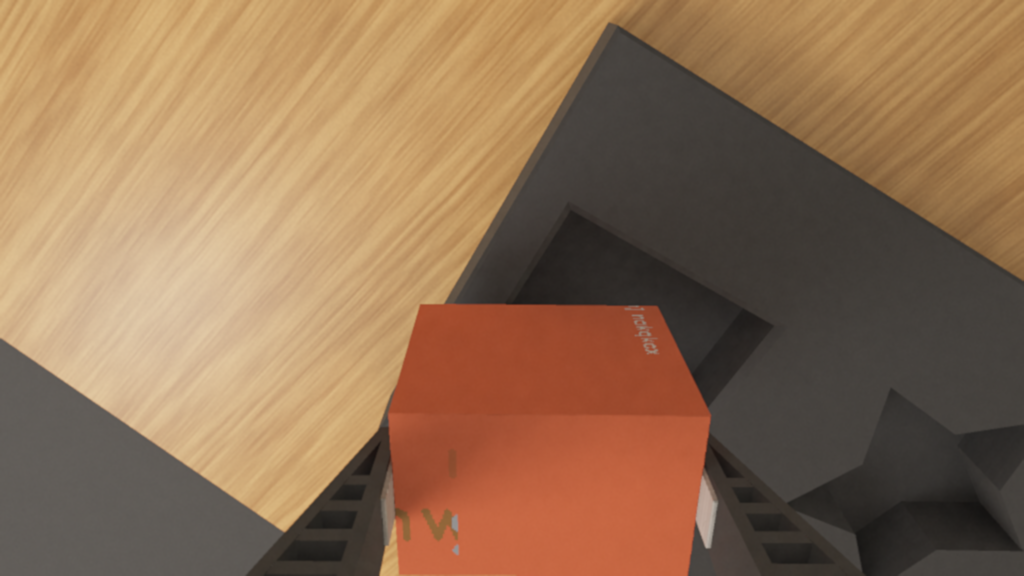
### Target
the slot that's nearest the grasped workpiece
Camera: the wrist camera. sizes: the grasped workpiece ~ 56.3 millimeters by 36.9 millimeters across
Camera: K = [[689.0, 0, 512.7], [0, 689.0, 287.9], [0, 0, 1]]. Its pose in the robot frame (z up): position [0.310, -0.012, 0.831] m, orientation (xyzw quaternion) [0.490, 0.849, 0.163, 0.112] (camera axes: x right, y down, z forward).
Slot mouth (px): (629, 338)
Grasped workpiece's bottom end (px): (536, 372)
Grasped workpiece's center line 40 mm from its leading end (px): (544, 475)
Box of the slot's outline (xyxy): [486, 212, 777, 447]
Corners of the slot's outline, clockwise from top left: (571, 212), (777, 329), (680, 447), (486, 346)
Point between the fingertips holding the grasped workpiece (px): (543, 449)
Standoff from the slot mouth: 13.0 mm
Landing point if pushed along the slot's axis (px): (536, 348)

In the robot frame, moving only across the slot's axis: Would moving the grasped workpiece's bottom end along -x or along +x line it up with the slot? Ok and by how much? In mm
-x, 15.0 mm

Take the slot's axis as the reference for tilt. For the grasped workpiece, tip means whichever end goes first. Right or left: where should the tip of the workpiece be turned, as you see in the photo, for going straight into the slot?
right

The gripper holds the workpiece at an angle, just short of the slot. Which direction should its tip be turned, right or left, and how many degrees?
Right, 2.2 degrees

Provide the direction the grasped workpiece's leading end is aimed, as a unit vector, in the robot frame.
[0.02, -0.03, -1.00]

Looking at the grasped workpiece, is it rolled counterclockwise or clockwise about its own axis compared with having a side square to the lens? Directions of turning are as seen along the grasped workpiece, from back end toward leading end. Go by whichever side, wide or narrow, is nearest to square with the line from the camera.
Clockwise

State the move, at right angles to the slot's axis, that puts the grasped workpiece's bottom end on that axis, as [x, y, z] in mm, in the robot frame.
[-15.0, 19.4, 0.0]

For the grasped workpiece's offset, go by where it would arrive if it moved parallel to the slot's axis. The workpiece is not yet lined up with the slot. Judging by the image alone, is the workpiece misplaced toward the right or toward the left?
Toward the left

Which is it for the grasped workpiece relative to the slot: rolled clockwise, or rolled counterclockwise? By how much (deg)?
Counterclockwise, 28.9 deg

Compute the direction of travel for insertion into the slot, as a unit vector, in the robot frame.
[0.00, 0.00, -1.00]

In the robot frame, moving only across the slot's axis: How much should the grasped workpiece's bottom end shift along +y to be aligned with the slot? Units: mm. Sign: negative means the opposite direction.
+19.4
